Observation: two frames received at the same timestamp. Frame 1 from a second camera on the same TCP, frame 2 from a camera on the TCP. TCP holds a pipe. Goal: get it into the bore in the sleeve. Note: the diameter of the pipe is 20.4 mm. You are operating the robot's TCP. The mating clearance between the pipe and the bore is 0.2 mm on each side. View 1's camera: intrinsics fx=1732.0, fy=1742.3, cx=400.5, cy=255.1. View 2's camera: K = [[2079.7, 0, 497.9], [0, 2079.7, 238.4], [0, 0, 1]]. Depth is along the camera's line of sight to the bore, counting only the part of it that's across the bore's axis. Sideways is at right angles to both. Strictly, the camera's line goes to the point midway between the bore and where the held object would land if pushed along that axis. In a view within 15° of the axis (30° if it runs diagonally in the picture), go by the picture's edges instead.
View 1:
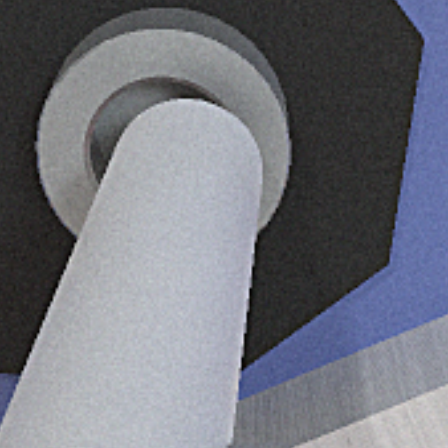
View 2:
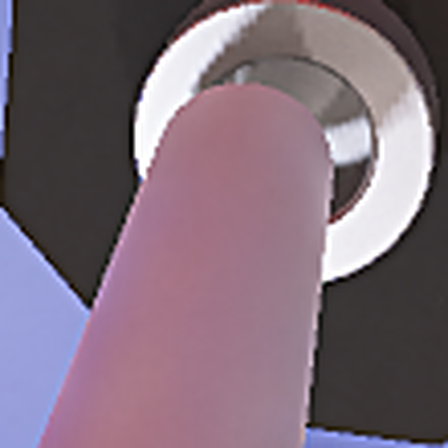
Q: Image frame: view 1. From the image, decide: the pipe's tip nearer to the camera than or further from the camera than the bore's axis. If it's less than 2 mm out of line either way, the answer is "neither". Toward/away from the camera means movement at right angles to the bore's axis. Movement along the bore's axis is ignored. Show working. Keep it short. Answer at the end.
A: View 1: tip at (187, 172), bore at (163, 154)
View 2: tip at (244, 169), bore at (283, 146)
Let g be the gap along the axis, d the offset away from view 1's camera, and s the offset to the right in view 1
s ≈ 3.6 mm
In view 1 it looks 1.8 mm out along the axis: 0.28 g + 0.96 d - 0.02 s = 1.8
In view 2 it looks 3.9 mm out along the axis: 0.3 g - 0.94 d + 0.17 s = 3.9
Solving: g = 8.9 mm, d = -0.7 mm
Final answer: neither
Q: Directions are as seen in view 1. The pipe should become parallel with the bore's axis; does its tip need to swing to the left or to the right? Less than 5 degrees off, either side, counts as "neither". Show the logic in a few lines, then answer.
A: Tip at (187, 172)
50 mm back along its center line: (154, 303)
If it were straight, that would be at (173, 304)
The difference has a component of 19.5 px to the left
At about 9.21 px/mm, that's 19.5 / 9.21 = 2.1 mm
Its back end leans asin(2.1 / 50) = 2° that way, so its tip points to the right
Final answer: neither
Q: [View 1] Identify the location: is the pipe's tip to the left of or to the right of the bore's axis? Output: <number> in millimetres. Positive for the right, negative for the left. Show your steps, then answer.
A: Tip at (187, 172), bore at (163, 154)
Gap along the axis ≈ 8.9 mm
Pushed straight in, it lands at (189, 153)
Its miss has a component of 25.6 px to the right
Scale that way ≈ 7.14 px/mm
Offset = 25.6 / 7.14 = 3.6 mm
Final answer: 3.6
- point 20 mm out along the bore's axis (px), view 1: (157, 197)
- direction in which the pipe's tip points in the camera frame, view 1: [-0.04, -0.33, 0.94]
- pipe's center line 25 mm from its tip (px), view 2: (226, 241)
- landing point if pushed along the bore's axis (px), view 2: (252, 146)
